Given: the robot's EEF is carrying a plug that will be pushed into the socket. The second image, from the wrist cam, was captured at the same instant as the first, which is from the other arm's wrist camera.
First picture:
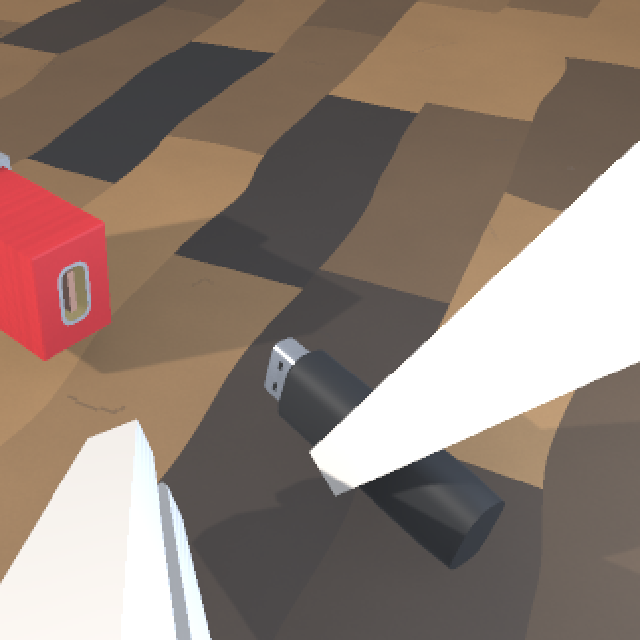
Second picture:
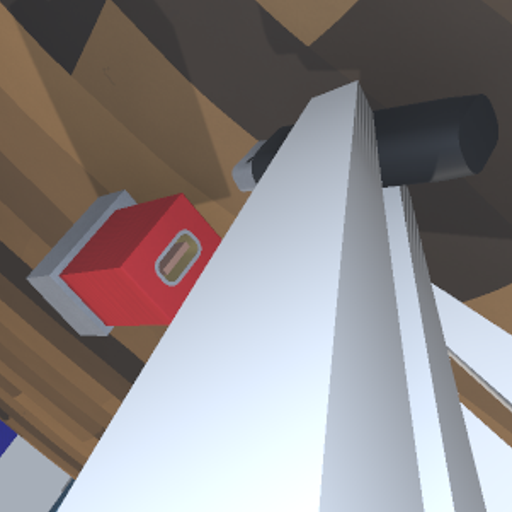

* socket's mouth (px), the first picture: (75, 293)
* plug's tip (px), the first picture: (278, 363)
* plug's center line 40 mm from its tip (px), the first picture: (438, 502)
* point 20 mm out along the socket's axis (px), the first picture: (143, 336)
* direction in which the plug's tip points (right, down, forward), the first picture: [-0.59, -0.59, 0.56]
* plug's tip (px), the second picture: (251, 166)
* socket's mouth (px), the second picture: (178, 257)
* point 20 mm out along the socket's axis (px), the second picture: (229, 250)
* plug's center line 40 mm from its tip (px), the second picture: (434, 139)
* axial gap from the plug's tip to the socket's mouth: 40.1 mm
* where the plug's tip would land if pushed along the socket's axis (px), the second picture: (144, 195)
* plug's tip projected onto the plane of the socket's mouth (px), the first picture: (133, 278)
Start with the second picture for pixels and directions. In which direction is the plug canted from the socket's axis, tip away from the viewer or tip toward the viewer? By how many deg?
toward, 8°
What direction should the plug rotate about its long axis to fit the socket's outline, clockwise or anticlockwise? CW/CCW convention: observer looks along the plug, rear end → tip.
anticlockwise
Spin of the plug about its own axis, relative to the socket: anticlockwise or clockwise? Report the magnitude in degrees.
clockwise, 6°
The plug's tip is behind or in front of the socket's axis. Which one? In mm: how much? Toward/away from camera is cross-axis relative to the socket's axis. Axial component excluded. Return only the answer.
in front, 5.4 mm
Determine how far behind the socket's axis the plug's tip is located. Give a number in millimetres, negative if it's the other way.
-5.4
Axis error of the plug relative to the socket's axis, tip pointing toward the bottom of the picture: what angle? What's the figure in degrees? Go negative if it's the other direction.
-5
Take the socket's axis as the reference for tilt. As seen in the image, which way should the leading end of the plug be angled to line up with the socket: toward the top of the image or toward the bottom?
bottom
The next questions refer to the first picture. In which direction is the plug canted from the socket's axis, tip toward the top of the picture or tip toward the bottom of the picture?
up
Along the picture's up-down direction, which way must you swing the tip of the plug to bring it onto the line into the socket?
Downward
